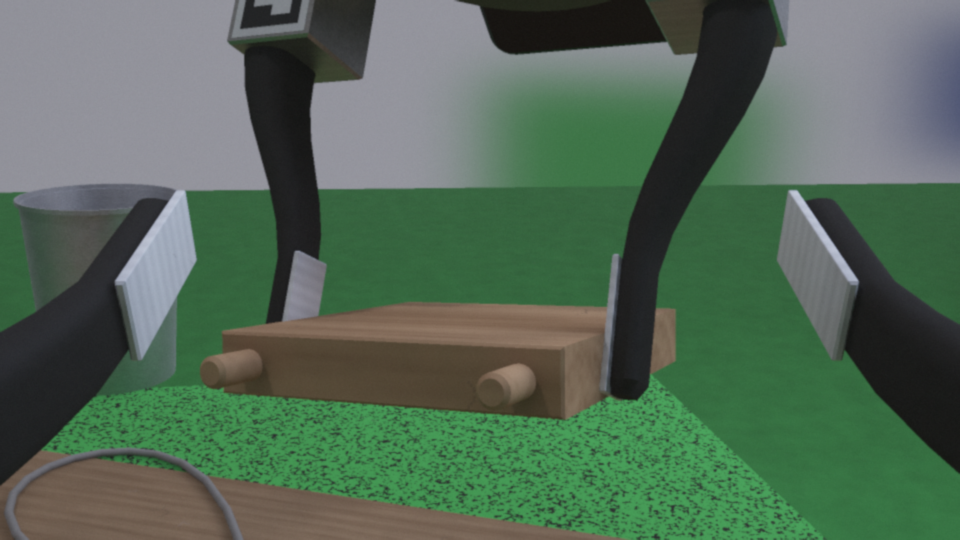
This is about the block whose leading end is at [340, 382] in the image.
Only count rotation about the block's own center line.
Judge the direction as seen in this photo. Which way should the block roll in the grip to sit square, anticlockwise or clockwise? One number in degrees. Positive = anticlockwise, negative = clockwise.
-0.4
